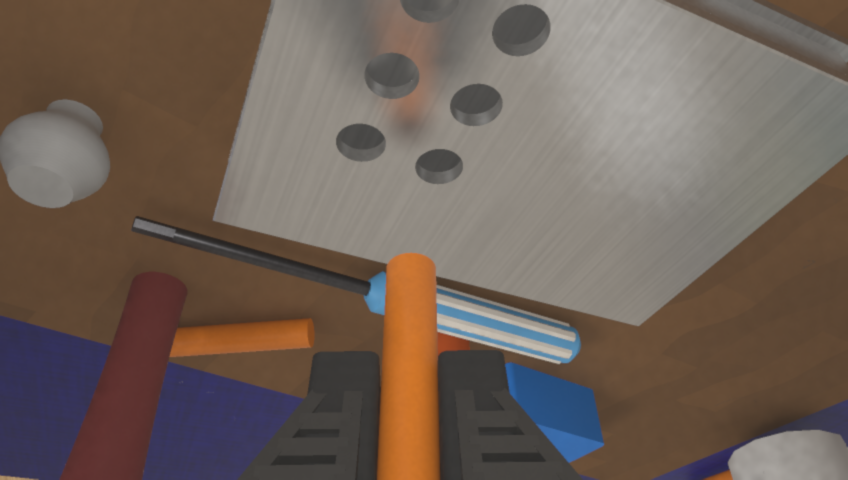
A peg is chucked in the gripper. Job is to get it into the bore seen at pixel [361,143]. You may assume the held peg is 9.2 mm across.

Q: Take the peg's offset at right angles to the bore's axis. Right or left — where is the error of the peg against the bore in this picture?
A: Right
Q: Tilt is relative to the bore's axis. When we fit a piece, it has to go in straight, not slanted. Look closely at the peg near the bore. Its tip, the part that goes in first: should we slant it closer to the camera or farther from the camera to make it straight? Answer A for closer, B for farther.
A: A
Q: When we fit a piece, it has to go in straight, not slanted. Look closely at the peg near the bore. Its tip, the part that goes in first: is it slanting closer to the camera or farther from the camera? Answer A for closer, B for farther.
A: B
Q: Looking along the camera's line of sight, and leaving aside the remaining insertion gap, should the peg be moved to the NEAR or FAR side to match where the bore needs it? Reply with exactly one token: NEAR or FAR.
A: NEAR
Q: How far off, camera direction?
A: 12.7 mm too far from the camera.
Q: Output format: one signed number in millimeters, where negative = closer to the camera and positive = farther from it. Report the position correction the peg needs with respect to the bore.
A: -12.7
